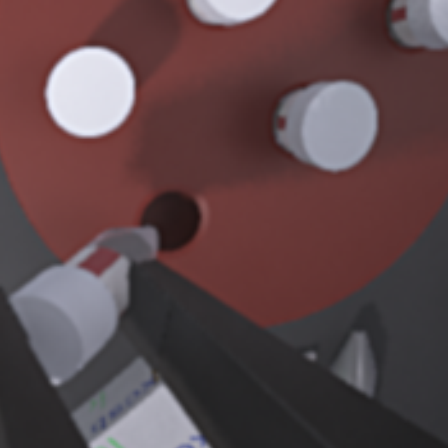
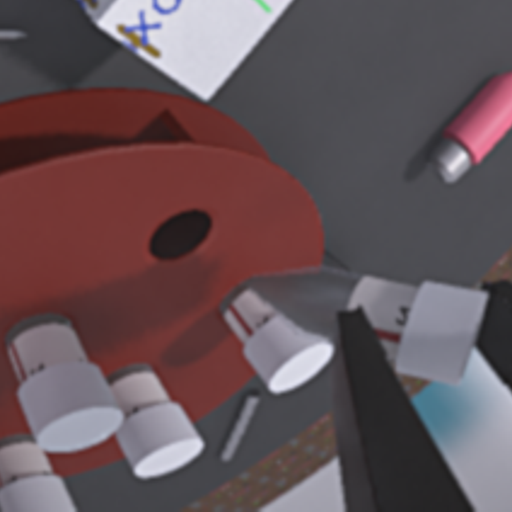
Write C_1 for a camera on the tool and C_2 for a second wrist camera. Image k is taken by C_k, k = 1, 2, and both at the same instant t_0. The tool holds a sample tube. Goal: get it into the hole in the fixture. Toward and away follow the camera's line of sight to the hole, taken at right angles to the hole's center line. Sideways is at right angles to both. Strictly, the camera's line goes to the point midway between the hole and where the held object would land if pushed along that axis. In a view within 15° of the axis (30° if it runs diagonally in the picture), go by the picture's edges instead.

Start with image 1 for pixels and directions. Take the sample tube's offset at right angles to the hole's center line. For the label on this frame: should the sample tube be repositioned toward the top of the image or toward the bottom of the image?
Bottom

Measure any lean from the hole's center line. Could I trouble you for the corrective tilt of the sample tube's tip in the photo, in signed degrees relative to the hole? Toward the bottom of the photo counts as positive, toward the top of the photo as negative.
+11°

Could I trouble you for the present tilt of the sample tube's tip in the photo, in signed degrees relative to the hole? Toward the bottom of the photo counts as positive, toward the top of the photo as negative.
-11°

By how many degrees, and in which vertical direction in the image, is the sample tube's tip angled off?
11° up

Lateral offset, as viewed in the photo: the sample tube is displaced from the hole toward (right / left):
Left

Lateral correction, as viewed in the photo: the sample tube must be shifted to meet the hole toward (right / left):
Right

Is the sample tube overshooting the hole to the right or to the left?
left

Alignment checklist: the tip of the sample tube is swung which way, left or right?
right
